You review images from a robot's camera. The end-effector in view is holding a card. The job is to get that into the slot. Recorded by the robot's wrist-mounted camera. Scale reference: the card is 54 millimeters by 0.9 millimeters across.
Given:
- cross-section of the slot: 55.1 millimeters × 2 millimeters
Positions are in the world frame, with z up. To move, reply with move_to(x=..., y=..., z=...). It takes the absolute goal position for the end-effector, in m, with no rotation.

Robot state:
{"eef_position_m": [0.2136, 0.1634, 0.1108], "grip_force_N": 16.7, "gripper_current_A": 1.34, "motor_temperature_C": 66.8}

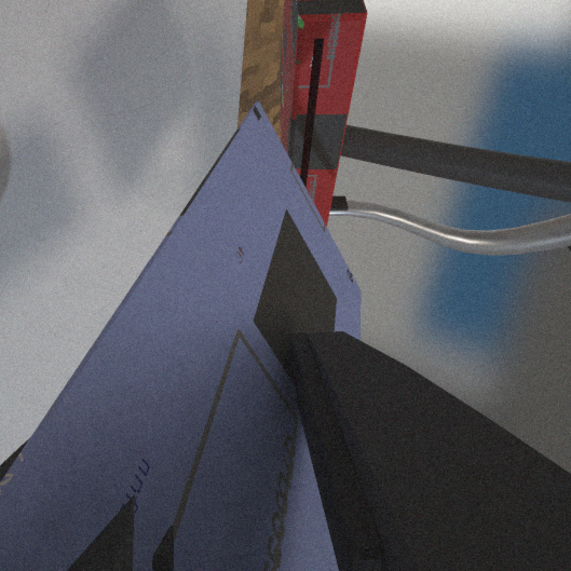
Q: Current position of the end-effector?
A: [0.2136, 0.1634, 0.1108]
